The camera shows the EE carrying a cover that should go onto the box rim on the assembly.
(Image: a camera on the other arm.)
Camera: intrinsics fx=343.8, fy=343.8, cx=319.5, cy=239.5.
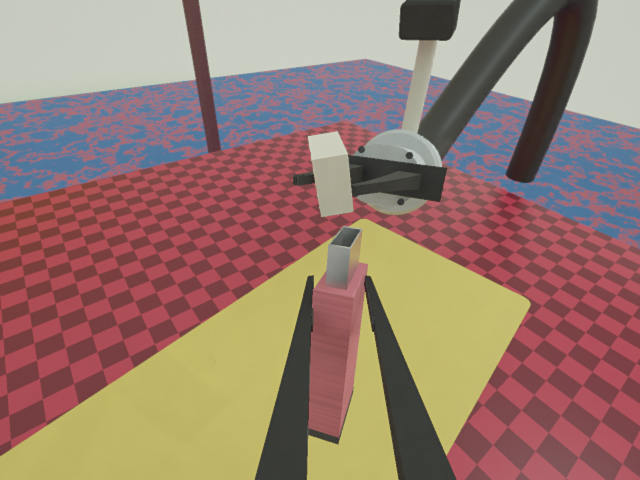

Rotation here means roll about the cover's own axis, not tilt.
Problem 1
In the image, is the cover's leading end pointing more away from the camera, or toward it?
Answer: Away
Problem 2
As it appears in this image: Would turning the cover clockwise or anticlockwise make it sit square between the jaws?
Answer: Clockwise
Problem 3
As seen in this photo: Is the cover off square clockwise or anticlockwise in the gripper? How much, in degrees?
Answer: Anticlockwise, 28 deg
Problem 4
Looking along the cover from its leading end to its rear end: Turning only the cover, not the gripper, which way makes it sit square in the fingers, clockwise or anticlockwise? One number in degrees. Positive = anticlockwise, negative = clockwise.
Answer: 28
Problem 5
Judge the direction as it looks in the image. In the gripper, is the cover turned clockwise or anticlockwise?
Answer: Anticlockwise
